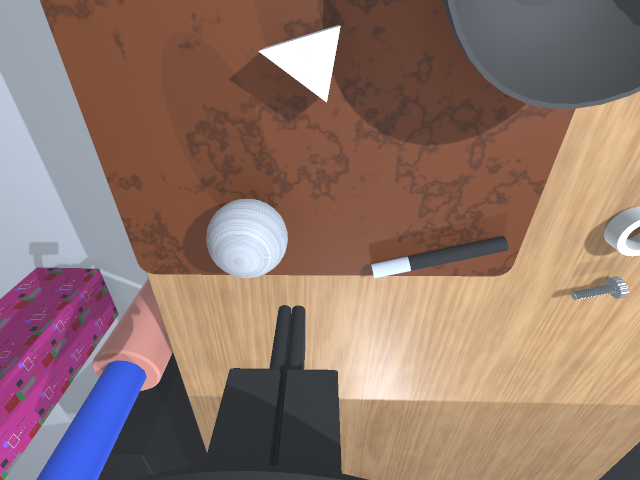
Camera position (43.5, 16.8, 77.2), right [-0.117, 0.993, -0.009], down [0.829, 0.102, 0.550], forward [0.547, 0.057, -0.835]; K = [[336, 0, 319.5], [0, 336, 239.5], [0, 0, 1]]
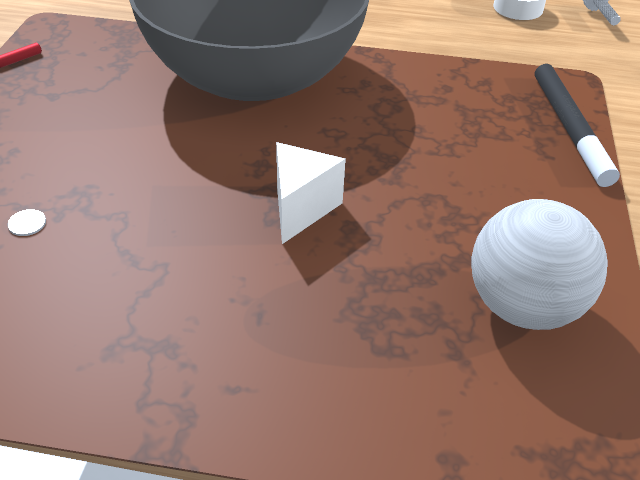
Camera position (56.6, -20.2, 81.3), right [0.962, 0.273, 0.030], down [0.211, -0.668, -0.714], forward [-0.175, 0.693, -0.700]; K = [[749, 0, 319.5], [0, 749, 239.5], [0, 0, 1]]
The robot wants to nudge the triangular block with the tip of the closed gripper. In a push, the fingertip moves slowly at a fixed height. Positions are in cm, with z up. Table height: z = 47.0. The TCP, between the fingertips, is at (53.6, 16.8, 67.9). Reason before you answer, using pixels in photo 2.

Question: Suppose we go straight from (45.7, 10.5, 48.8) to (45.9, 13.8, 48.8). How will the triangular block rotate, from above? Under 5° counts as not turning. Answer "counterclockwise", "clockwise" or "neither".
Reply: Center of mass: (301, 188)
Path: (269, 245) to (288, 211)
The line of the push goes through the center of mass.
That leaves almost no lever to turn it.
Answer: neither
